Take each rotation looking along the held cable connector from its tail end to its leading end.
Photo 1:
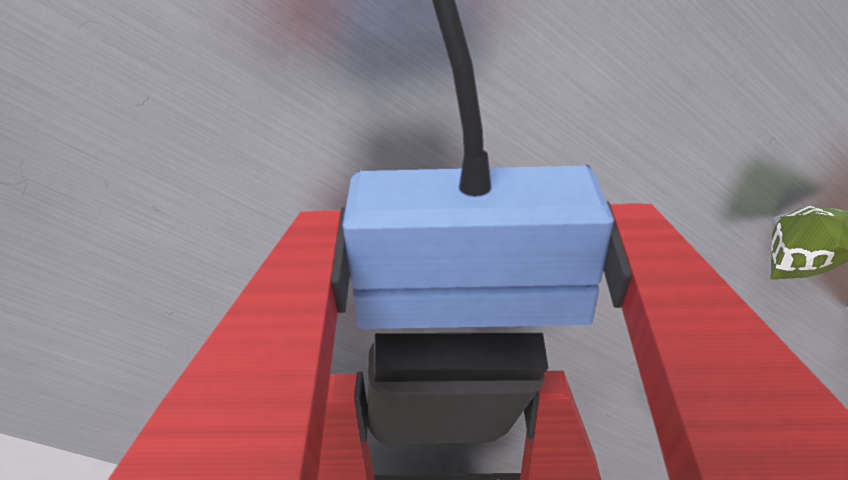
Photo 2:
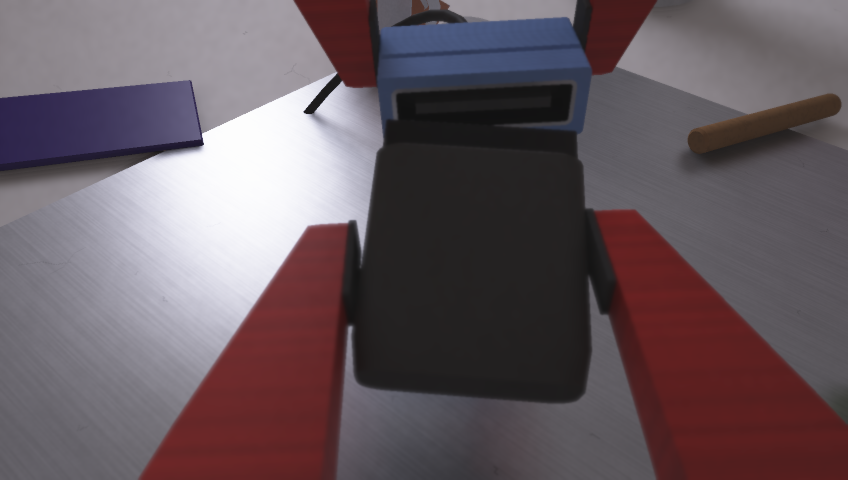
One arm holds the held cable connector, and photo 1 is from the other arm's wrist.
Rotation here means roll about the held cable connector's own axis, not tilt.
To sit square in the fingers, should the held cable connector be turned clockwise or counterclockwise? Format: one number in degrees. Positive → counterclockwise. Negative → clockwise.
2

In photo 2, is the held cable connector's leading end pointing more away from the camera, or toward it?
Away
